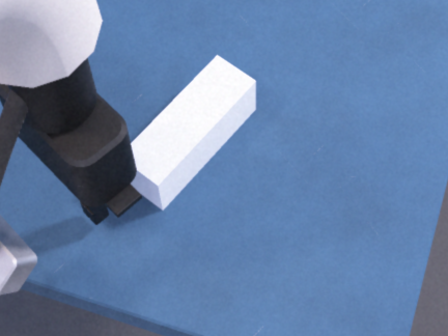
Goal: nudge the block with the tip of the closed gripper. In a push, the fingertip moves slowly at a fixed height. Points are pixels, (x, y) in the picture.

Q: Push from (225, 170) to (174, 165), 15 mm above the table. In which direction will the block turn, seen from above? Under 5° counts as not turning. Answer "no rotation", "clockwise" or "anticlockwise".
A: clockwise
